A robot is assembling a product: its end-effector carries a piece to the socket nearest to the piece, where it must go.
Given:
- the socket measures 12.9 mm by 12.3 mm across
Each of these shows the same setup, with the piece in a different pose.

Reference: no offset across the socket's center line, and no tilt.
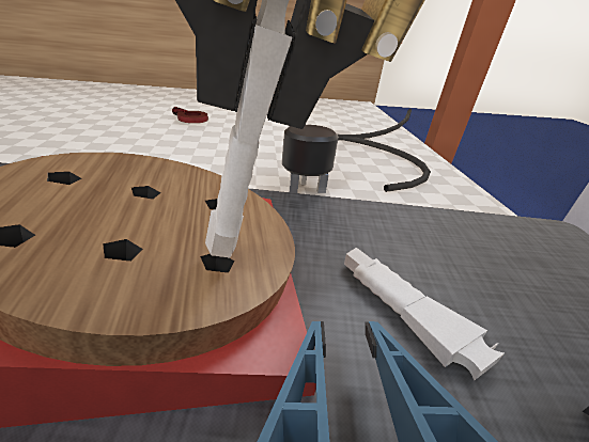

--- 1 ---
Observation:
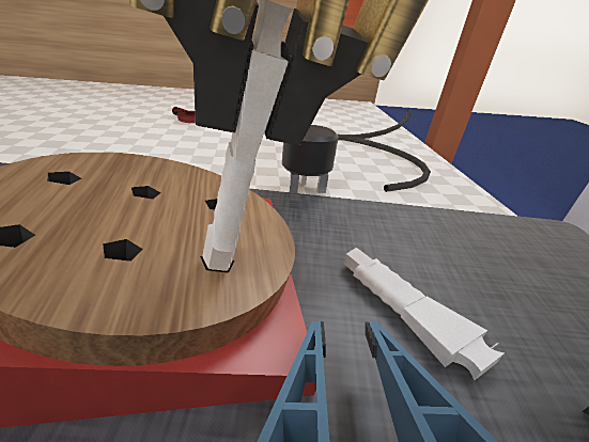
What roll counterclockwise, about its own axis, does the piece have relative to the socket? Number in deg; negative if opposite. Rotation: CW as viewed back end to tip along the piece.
2
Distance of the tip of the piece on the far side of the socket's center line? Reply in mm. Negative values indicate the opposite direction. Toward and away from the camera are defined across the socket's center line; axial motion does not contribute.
-1.8
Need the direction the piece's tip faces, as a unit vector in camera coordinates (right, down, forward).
[-0.27, 0.80, 0.54]
